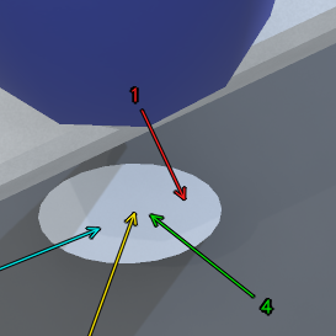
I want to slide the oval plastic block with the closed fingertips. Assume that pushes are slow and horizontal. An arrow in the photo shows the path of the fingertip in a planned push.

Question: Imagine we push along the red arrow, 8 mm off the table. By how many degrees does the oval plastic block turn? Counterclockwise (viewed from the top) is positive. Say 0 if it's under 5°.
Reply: -30
